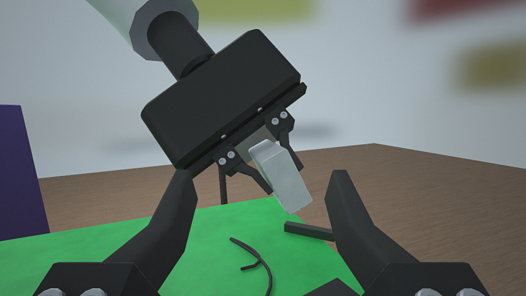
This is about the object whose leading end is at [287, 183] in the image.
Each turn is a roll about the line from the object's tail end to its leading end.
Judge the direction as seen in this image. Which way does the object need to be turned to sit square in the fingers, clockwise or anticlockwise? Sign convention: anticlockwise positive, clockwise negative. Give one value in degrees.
8
